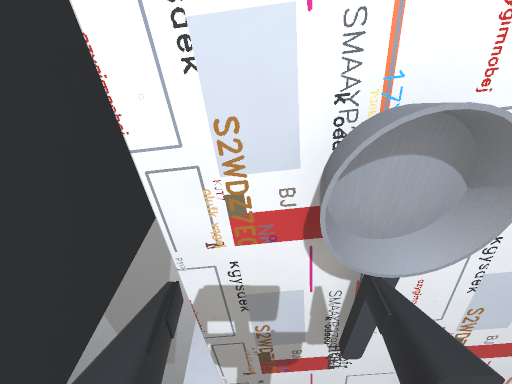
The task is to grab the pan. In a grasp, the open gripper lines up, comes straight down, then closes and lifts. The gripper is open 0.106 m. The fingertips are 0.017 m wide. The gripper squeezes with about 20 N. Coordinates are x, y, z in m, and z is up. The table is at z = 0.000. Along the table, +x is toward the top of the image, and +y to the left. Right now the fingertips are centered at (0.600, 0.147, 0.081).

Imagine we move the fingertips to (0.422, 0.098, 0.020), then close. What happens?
A finger hits the pan on the way in.

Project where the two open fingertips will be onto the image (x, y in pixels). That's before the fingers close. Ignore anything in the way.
(260, 346) and (353, 344)

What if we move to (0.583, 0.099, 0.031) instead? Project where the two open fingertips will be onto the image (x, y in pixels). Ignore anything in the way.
(262, 249) and (398, 247)

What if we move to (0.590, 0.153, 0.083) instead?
(171, 303) and (353, 300)

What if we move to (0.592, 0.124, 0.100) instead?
(219, 329) and (420, 325)

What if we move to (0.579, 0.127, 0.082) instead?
(218, 313) and (390, 310)
